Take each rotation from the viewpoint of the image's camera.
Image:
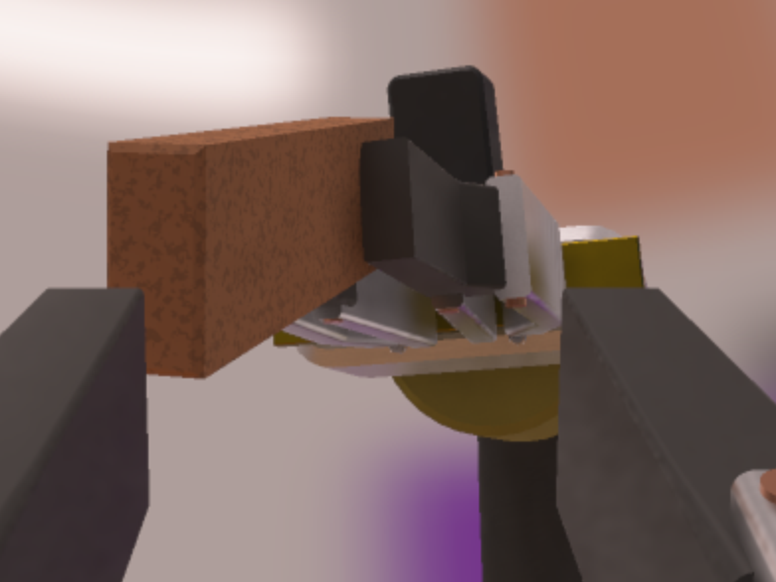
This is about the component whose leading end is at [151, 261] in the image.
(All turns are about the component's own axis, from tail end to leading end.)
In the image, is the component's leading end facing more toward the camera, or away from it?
Toward
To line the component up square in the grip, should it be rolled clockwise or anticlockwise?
Anticlockwise
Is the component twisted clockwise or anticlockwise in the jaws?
Clockwise
